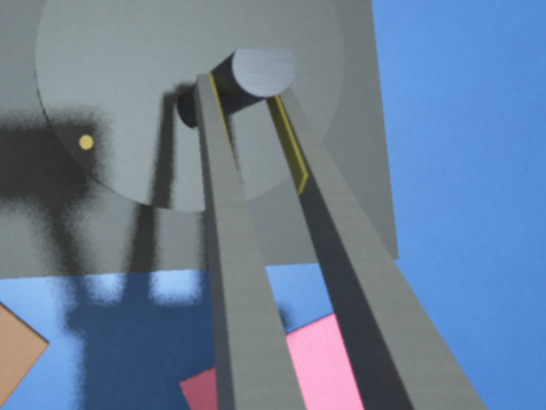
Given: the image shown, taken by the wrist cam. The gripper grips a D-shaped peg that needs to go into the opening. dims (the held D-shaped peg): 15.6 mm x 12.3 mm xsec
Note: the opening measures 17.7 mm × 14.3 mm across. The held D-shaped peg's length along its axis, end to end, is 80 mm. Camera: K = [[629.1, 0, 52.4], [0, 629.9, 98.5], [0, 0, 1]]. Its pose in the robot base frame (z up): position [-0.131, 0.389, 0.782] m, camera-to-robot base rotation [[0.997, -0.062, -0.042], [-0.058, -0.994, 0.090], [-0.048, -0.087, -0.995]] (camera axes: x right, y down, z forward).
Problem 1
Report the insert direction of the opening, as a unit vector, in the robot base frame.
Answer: [0.00, 0.00, -1.00]
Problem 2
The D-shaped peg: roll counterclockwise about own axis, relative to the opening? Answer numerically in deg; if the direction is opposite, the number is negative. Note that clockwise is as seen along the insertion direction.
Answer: -3
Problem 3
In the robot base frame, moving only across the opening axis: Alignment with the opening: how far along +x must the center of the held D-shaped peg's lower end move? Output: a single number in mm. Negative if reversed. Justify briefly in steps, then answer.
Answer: Move right ≈ 0.9 mm, along [1.00, -0.06, 0.00]
Move down in the image ≈ 0.3 mm, along [-0.06, -1.00, 0.00]
x: 0.9 × 1.0 + 0.3 × -0.06 = 0.9 mm
Answer: 0.9
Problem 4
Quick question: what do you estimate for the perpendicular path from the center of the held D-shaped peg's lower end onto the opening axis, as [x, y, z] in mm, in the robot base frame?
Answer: [0.9, -0.4, 0.0]
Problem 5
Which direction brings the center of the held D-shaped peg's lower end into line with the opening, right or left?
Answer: right
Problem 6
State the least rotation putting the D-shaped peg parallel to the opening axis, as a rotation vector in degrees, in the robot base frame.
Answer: [3, -2, 0]
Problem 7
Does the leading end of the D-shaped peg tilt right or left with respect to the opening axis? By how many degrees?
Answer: 1 degree left
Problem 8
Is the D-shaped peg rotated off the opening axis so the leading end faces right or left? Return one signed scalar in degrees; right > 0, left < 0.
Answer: -1
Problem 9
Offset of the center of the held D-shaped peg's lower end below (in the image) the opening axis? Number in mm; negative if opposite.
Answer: -0.3
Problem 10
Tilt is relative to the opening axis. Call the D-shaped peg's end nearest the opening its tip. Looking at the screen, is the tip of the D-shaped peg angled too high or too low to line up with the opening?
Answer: Too low
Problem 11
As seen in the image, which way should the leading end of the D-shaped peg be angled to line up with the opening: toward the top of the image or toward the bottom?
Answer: top
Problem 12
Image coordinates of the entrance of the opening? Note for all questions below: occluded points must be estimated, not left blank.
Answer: (201, 107)
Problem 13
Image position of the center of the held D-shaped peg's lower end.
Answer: (199, 106)
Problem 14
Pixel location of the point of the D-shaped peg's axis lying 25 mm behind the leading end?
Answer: (214, 96)
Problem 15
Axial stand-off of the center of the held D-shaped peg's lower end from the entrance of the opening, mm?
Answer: Hard to tell from nearly end-on: about 0 to 17 mm. A look from the side would settle it.
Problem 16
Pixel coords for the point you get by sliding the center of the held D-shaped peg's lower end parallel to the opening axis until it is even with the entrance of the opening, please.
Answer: (198, 106)
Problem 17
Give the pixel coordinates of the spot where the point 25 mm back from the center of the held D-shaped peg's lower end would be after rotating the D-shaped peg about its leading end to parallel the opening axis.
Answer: (212, 100)
